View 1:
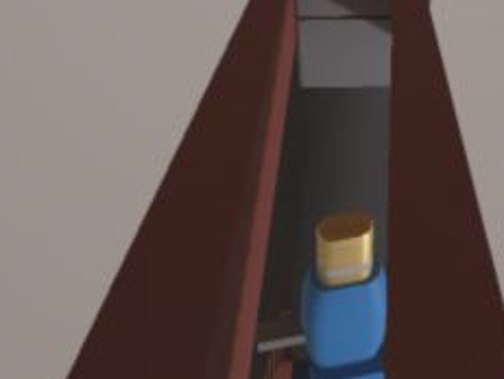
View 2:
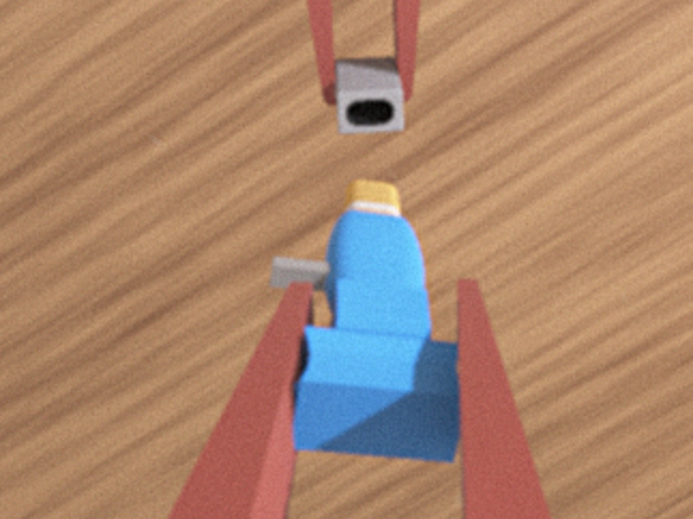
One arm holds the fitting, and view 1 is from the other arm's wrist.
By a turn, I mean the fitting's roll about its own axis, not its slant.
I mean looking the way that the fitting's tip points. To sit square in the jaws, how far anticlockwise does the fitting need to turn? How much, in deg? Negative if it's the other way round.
11.8

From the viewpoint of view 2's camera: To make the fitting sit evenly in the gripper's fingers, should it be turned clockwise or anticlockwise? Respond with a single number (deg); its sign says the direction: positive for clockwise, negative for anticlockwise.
-11.8

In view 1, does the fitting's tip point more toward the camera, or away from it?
toward
